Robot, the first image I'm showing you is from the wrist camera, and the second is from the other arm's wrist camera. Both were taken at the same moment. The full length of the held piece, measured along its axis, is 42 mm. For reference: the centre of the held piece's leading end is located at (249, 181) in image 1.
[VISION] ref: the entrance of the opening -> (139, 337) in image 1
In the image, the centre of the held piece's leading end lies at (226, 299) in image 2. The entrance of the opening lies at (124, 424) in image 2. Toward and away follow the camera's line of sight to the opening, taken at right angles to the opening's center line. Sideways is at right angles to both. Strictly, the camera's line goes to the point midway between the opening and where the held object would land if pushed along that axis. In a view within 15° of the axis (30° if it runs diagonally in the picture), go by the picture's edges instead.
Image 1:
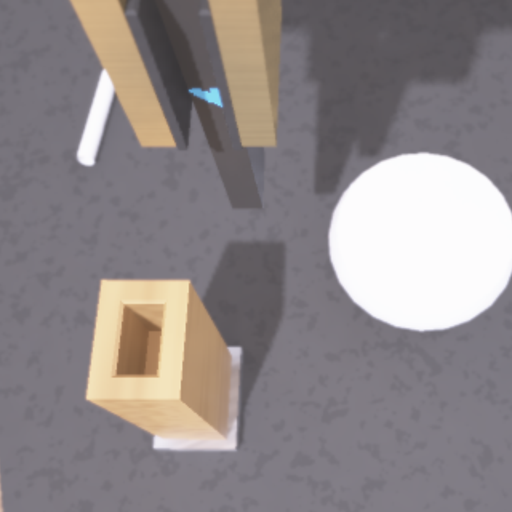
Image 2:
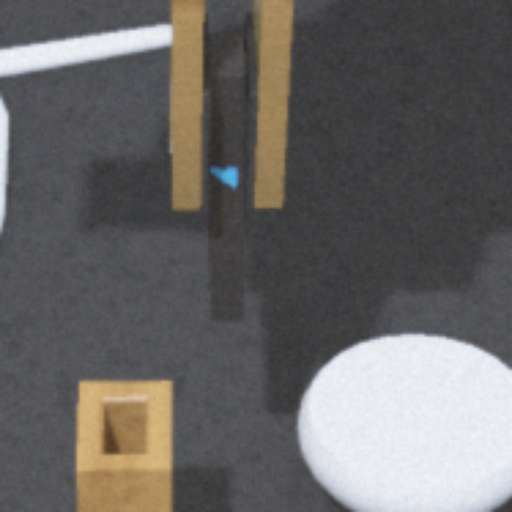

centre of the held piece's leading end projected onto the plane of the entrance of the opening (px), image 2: (226, 307)
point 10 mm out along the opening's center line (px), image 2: (123, 371)
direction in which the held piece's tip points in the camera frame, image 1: [0.04, 0.29, 0.96]
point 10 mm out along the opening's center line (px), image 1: (116, 314)
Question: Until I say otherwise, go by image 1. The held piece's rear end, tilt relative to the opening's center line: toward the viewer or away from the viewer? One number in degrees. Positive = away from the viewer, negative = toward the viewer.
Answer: -1.0
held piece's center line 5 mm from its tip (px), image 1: (243, 163)
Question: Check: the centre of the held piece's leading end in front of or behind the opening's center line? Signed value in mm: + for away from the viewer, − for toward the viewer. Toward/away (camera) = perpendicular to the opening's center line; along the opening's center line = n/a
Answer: 14.8
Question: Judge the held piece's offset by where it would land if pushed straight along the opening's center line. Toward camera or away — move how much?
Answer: 14.8 mm toward the camera.
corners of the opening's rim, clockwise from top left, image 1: (123, 302), (163, 303), (156, 374), (114, 374)
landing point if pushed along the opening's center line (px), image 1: (250, 185)
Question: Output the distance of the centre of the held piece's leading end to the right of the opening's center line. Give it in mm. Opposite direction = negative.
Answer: 24.2
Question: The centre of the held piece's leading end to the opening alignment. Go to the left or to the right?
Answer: left
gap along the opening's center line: 1.4 mm
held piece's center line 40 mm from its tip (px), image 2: (226, 70)
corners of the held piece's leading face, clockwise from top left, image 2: (209, 278), (241, 278), (243, 321), (211, 322)
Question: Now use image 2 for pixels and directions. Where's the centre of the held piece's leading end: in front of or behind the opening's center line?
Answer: behind
